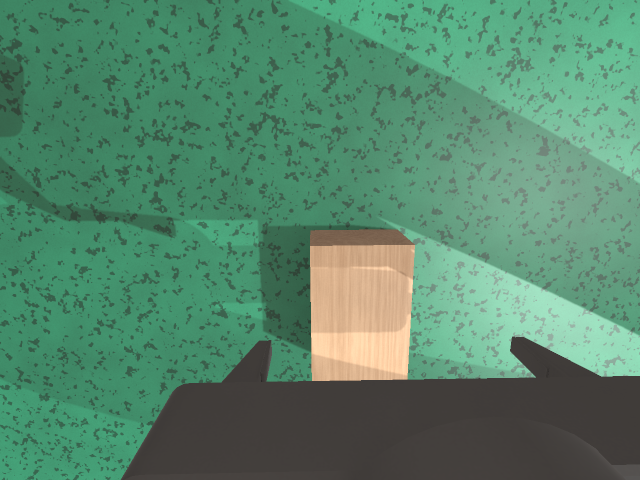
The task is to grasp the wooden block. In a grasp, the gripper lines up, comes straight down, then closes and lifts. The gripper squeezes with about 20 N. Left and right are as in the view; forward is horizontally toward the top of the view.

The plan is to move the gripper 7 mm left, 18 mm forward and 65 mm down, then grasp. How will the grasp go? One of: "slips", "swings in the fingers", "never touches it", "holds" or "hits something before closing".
holds

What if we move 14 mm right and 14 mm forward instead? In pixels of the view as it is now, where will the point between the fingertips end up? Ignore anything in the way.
(424, 317)

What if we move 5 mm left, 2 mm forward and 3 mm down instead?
(379, 339)

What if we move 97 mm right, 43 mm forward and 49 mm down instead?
(545, 230)

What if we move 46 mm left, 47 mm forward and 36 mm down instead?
(294, 230)

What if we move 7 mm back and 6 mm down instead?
(388, 353)

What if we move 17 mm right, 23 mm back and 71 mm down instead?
(392, 321)

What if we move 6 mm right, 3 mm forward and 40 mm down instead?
(387, 303)

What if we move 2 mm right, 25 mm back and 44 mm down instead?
(377, 344)
